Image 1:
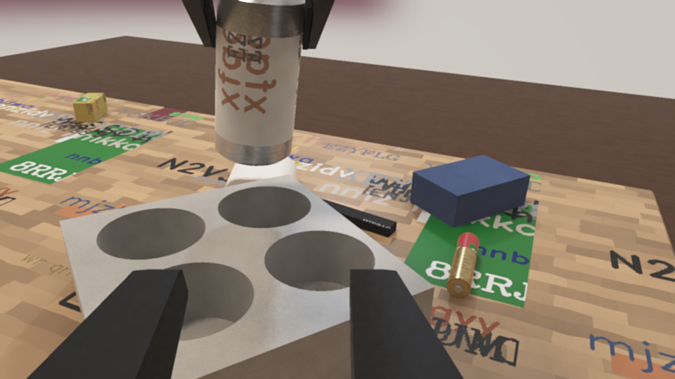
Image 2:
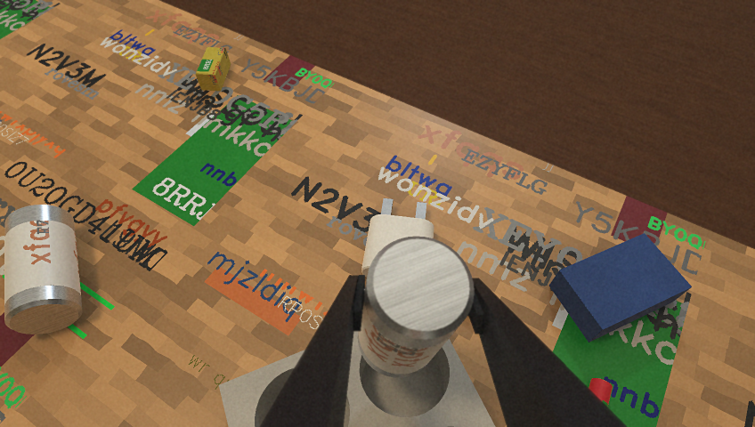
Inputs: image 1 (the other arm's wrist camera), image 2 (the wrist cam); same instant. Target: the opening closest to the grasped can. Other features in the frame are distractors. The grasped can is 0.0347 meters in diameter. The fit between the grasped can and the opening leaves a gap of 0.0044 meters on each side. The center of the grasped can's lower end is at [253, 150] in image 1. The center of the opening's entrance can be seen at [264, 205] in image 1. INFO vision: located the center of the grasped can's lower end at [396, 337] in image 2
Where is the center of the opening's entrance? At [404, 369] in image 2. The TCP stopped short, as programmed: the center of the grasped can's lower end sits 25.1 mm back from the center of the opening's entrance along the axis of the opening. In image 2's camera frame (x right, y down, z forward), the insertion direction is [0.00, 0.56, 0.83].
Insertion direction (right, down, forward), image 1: [-0.03, 0.90, 0.43]
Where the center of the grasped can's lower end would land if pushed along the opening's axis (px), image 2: [394, 355]
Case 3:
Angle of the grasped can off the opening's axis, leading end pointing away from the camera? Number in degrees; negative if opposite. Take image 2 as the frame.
4
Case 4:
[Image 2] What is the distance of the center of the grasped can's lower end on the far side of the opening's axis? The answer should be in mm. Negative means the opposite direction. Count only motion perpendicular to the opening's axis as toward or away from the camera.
6.0
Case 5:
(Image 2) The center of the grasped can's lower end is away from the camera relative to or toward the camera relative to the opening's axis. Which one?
Away
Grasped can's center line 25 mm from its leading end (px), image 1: [256, 99]
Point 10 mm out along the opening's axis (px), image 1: [264, 186]
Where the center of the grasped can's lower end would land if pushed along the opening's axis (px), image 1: [255, 199]
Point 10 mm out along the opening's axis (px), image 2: [405, 362]
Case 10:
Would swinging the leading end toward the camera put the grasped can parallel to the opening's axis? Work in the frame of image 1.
Yes
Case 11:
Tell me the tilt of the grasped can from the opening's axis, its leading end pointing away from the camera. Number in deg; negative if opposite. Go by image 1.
5
